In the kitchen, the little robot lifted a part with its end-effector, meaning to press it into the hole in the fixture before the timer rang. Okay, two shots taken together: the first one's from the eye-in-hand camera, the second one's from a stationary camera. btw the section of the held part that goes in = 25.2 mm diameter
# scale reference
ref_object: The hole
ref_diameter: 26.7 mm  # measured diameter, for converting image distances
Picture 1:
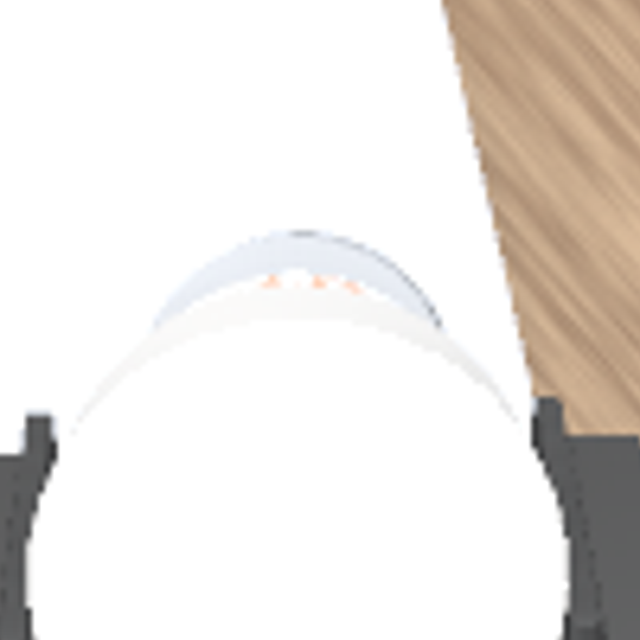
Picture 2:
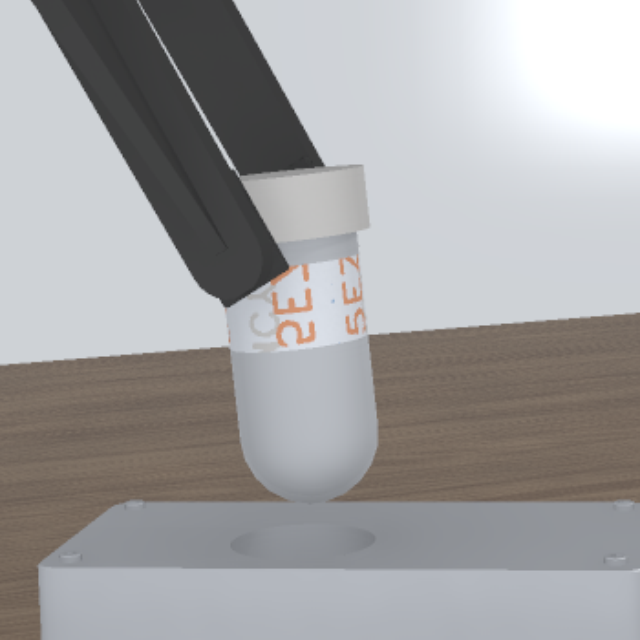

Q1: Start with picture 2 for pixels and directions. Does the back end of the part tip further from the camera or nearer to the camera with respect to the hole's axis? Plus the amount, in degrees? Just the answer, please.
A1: 1° further
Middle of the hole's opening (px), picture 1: (303, 382)
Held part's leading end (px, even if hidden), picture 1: (293, 363)
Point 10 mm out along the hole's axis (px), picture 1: (302, 400)
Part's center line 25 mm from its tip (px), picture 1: (295, 435)
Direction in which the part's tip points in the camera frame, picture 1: [-0.02, -0.28, 0.96]
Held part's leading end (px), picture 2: (316, 500)
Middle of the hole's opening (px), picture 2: (303, 541)
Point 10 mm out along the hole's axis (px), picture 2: (300, 487)
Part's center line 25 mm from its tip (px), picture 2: (301, 364)
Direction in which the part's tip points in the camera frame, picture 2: [0.11, 0.99, 0.06]
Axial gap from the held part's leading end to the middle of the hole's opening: 7.6 mm
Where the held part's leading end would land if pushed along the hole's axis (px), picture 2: (318, 541)
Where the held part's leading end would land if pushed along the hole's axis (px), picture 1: (294, 351)
